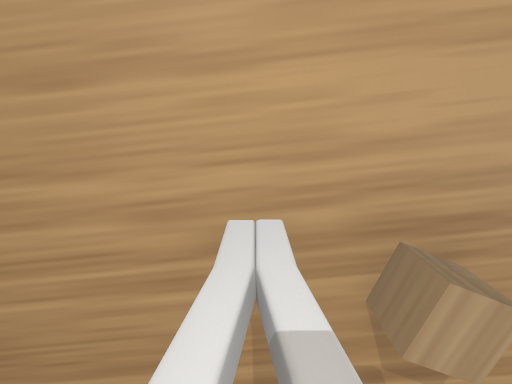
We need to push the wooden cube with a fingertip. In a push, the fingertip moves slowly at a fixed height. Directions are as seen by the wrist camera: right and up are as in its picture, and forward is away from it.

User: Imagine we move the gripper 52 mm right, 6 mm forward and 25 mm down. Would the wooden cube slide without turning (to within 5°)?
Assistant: No.
